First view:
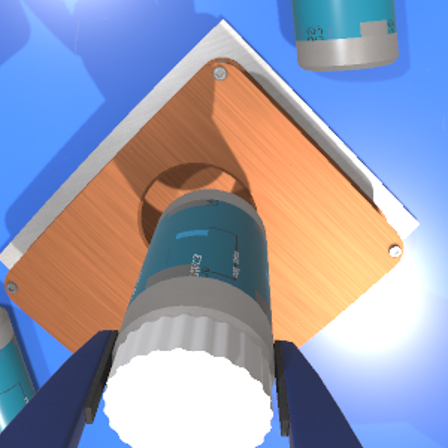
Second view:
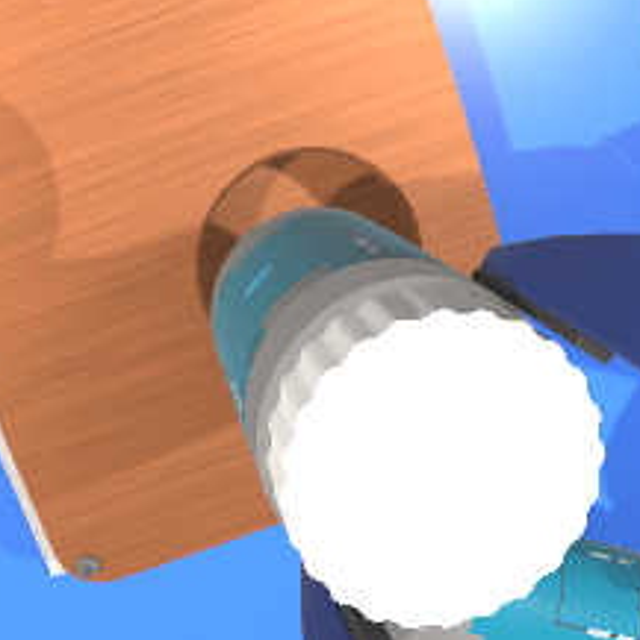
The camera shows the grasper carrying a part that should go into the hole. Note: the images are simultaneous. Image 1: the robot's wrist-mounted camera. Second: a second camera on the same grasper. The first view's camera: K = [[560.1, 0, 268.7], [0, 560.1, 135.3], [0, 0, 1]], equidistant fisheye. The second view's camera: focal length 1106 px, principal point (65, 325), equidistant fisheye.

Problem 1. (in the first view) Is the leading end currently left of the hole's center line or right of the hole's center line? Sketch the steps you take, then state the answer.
Leading end at (211, 238), hole at (197, 221)
Gap along the axis ≈ 15.6 mm
Pushed straight in, it lands at (213, 221)
Its miss has a component of 15.9 px right
Scale that way ≈ 2.74 px/mm
Offset = 15.9 / 2.74 = 5.8 mm
So: Right
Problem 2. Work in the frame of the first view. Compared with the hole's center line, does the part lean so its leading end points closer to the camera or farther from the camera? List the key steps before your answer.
Leading end at (211, 238)
50 mm back along its center line: (199, 322)
If it were straight, that would be at (202, 312)
The difference has a component of 10.7 px farther from the camera
At about 3.28 px/mm, that's 10.7 / 3.28 = 3.3 mm
Its tail end leans asin(3.3 / 50) = 4° that way, so its leading end points closer to the camera
So: Closer
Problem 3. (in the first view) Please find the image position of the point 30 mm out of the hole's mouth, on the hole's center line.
(190, 255)
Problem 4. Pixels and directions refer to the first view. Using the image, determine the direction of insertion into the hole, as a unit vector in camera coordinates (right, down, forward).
[-0.05, -0.21, 0.98]
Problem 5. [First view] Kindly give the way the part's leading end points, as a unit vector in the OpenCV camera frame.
[-0.03, -0.27, 0.96]
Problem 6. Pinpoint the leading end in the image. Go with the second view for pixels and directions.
(314, 310)
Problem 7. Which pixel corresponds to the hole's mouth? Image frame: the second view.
(311, 263)
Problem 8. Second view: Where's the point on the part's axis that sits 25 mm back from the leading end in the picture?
(341, 343)
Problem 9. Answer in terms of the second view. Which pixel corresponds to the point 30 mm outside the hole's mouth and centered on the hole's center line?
(350, 300)
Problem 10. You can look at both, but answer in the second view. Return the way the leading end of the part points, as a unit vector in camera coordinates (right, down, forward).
[0.05, -0.22, 0.97]
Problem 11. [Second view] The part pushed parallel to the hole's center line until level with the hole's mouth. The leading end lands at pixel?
(297, 290)
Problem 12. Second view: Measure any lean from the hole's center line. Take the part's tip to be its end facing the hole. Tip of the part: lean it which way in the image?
Left
